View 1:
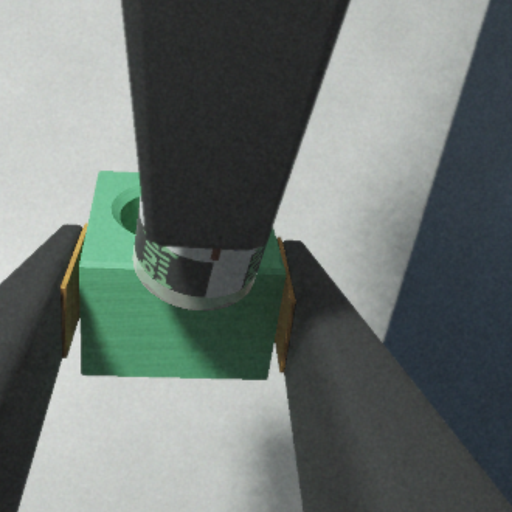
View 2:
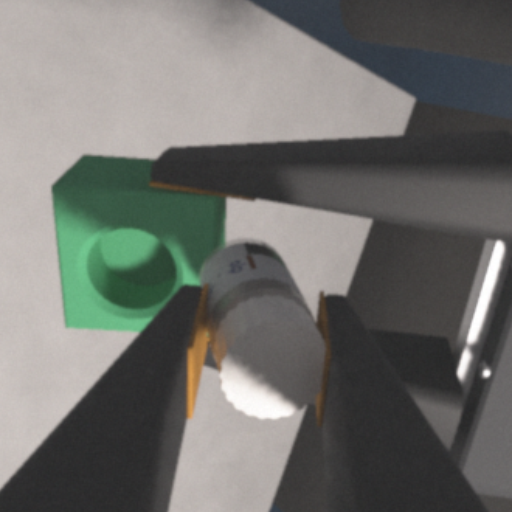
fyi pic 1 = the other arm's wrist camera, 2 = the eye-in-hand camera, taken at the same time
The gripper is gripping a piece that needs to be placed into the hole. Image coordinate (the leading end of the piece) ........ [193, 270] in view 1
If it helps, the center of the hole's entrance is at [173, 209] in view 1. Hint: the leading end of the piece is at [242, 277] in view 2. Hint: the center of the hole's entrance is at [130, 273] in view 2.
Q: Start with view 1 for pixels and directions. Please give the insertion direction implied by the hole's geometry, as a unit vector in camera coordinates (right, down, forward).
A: [-0.08, 0.86, 0.50]
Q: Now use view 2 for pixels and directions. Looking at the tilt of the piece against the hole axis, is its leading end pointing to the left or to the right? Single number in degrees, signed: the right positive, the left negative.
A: -9
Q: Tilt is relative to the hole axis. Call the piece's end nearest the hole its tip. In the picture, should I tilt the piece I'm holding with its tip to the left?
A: No
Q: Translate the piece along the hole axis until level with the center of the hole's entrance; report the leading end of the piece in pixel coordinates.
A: [243, 269]
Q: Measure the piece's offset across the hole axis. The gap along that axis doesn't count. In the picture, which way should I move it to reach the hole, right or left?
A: left
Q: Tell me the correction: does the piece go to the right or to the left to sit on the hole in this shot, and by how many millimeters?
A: To the left, 29 millimeters
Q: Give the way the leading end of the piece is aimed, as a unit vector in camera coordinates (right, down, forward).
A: [-0.21, -0.38, 0.90]
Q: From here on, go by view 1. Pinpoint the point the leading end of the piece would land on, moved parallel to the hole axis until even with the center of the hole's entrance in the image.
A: [191, 289]
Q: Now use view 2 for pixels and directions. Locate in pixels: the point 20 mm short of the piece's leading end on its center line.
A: [253, 308]
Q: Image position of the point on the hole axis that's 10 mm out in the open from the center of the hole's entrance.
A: [121, 290]
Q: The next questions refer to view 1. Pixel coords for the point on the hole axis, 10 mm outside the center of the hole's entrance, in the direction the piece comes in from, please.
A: [175, 171]
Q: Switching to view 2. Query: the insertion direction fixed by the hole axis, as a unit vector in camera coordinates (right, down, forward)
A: [-0.01, -0.45, 0.89]
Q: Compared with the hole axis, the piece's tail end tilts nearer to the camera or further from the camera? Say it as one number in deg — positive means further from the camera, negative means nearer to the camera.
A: -7
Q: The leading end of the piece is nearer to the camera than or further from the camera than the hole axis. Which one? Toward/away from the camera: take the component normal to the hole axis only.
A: Nearer
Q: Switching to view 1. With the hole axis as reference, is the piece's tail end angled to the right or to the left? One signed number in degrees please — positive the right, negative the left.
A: 5
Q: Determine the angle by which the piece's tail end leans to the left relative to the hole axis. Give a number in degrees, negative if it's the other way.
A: -5
